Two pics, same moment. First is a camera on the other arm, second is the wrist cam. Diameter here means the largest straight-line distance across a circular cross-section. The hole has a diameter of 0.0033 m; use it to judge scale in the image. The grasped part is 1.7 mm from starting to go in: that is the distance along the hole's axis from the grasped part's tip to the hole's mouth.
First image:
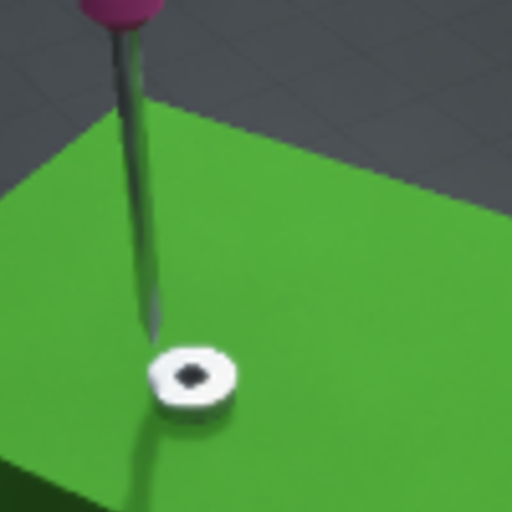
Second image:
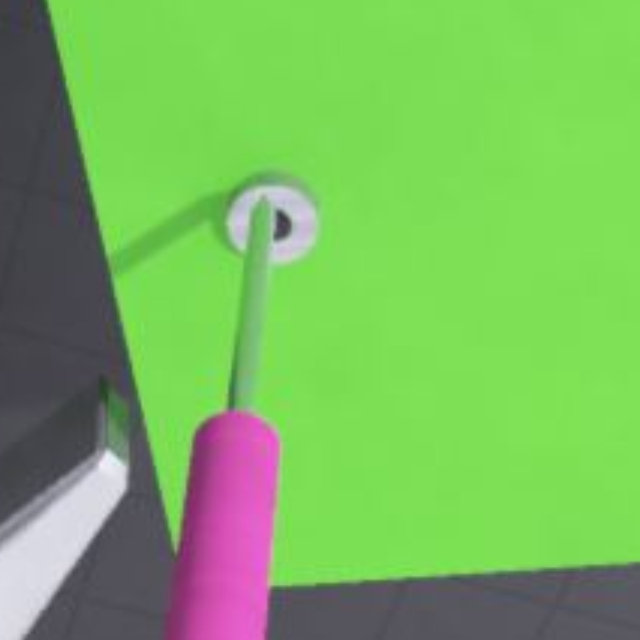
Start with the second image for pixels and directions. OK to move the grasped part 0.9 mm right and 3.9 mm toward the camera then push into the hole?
No. That move goes the wrong way. Move the grasped part 0.9 mm right and 3.9 mm away from the camera. Then guide it straight in.
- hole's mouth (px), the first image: (191, 375)
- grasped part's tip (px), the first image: (153, 345)
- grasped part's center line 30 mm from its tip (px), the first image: (125, 40)
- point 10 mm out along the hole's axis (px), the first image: (185, 287)
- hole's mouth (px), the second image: (272, 225)
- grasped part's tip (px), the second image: (265, 194)
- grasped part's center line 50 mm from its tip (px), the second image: (217, 609)
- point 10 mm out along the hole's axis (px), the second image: (265, 292)
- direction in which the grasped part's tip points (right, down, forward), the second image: [0.05, -0.66, 0.75]
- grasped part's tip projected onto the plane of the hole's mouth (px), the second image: (266, 183)
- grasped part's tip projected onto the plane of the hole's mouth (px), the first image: (154, 360)
